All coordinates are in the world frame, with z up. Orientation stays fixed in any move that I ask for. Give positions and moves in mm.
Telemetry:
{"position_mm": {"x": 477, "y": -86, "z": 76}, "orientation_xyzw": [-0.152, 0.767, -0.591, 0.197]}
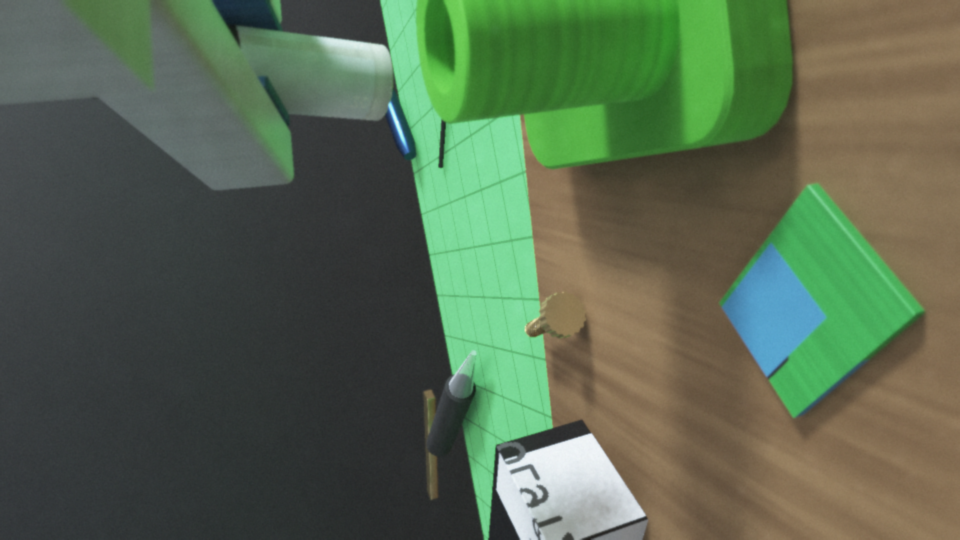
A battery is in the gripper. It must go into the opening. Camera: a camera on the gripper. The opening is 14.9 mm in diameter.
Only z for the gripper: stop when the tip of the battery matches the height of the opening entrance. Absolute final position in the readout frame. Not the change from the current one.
{"x": 477, "y": -86, "z": 73}

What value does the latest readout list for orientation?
[-0.152, 0.767, -0.591, 0.197]

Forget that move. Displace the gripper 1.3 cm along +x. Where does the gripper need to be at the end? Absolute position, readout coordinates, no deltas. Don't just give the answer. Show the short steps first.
Now at {"x": 477, "y": -86, "z": 76}
Move by {"x": 13, "y": 0, "z": 0}
x: 477 + 13 = 490
y: -86 + 0 = -86
z: 76 + 0 = 76
Answer: {"x": 490, "y": -86, "z": 76}
